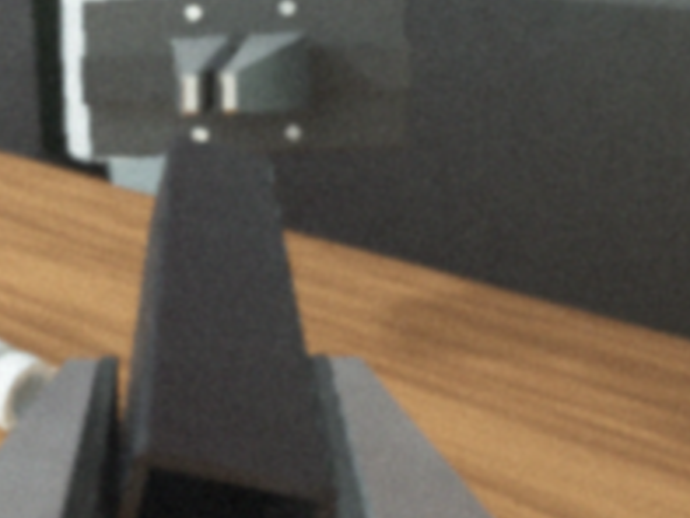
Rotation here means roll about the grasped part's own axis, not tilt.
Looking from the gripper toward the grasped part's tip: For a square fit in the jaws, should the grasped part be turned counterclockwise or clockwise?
Counterclockwise
